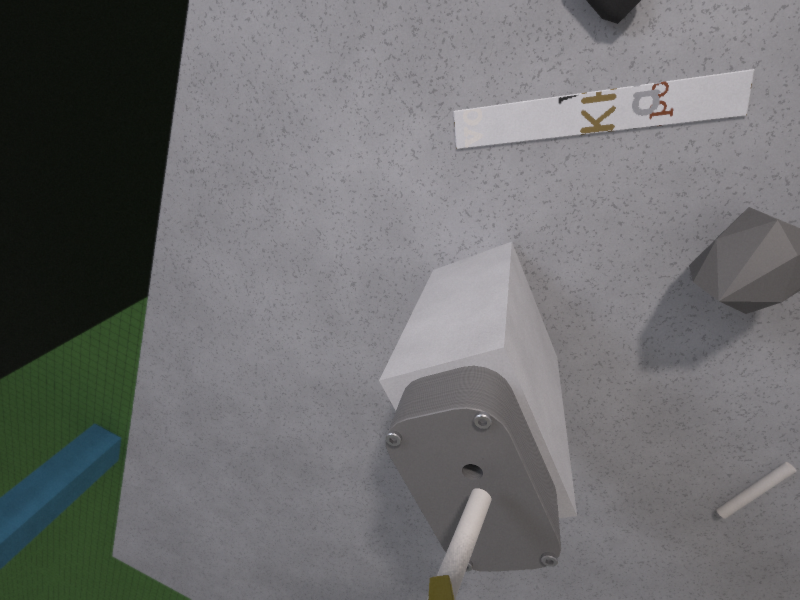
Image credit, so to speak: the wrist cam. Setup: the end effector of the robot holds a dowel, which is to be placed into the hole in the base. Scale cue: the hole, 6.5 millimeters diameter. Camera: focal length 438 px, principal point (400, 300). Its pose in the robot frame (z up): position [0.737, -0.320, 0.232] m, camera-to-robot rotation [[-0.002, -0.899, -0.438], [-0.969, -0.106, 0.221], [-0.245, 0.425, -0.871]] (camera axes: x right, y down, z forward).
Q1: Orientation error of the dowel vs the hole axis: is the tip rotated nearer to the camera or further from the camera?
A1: nearer
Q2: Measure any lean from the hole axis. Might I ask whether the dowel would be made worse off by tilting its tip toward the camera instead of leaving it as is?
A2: Yes
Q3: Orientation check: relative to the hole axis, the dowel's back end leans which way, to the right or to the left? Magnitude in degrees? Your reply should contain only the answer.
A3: 12.9° left
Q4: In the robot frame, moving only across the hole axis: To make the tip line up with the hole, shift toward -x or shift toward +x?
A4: +x
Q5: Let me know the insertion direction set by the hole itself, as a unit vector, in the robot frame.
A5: [0.00, 0.00, -1.00]
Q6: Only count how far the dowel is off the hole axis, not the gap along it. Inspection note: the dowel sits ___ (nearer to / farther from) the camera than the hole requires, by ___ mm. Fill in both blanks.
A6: Farther from, 2.2 mm
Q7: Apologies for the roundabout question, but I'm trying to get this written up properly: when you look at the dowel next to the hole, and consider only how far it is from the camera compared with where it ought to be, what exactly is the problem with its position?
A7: It's too far from the camera
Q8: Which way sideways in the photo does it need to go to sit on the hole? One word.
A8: left
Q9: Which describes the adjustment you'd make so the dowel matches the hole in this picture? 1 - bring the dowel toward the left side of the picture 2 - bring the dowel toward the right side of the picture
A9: 1
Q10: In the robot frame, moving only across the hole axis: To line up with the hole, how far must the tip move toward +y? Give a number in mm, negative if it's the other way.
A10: 3.5
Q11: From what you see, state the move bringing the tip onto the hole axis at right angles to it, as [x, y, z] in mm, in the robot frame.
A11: [2.3, 3.5, 0.0]
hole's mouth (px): (472, 472)
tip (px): (481, 496)
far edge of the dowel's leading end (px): (480, 502)
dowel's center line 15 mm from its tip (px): (464, 540)
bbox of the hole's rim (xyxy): [461, 464, 483, 479]
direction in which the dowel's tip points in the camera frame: [0.45, -0.46, 0.76]
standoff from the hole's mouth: 6.3 mm
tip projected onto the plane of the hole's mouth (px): (483, 479)
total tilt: 13.7°
